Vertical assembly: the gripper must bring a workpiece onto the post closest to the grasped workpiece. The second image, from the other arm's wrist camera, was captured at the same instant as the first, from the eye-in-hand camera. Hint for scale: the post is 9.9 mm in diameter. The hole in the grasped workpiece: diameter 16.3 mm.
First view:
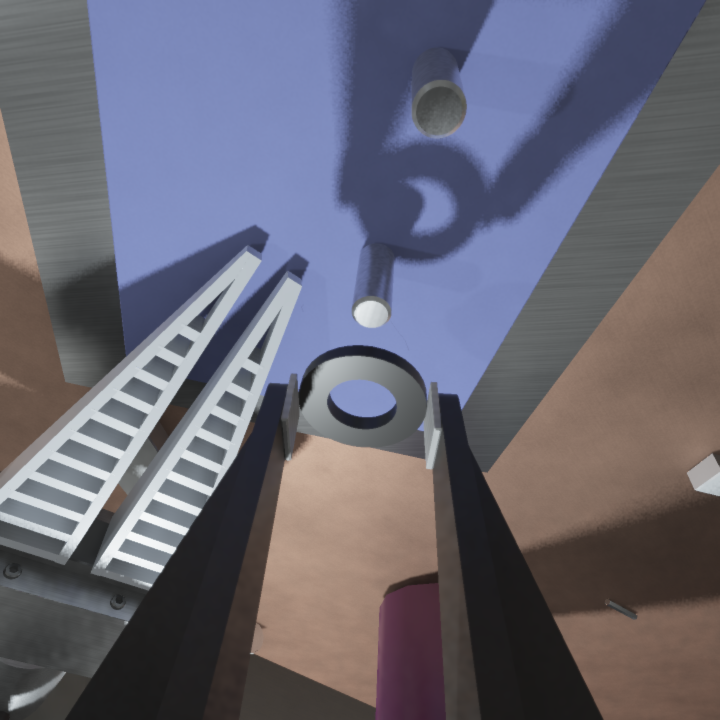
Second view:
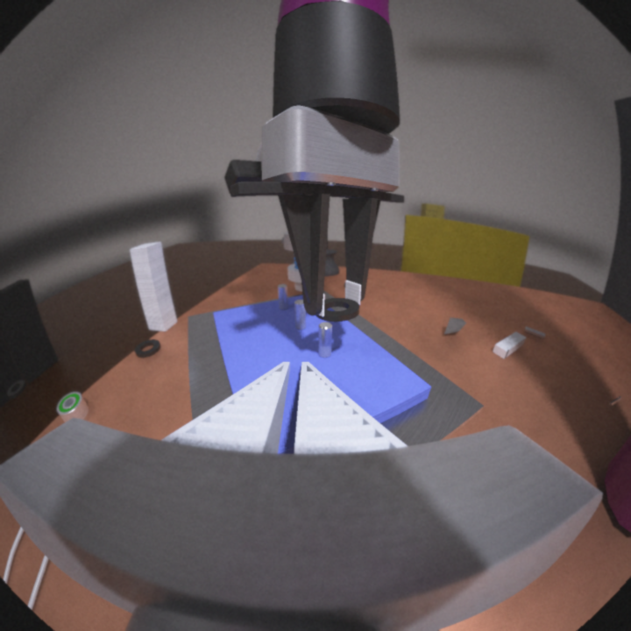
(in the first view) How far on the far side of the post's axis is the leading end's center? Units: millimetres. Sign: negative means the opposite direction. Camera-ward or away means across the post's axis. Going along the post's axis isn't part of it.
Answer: +12.2
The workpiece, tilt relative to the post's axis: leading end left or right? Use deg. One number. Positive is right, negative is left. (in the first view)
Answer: +1.9
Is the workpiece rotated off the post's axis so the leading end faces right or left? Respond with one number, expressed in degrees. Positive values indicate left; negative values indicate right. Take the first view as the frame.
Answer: -1.9
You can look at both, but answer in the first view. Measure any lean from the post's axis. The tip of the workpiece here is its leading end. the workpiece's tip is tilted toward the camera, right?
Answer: no
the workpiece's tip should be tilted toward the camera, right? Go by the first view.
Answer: yes
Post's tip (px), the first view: x=371, y=314
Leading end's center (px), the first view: x=363, y=393
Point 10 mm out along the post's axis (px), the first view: x=368, y=341
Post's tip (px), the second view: x=325, y=324
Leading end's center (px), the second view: x=336, y=311
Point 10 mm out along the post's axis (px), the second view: x=325, y=312
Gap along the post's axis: 14.8 mm
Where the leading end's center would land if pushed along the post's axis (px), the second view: x=336, y=331
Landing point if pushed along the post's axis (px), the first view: x=367, y=351
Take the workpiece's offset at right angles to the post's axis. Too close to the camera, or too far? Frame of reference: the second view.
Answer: Too close.
